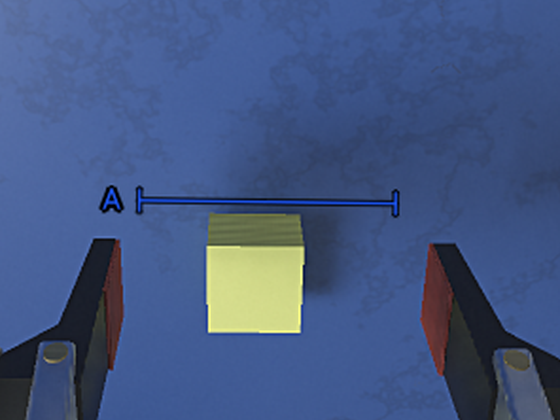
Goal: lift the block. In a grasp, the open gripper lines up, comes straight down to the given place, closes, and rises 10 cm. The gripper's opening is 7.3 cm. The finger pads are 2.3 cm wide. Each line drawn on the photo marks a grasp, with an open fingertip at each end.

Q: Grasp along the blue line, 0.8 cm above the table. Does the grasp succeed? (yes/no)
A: no
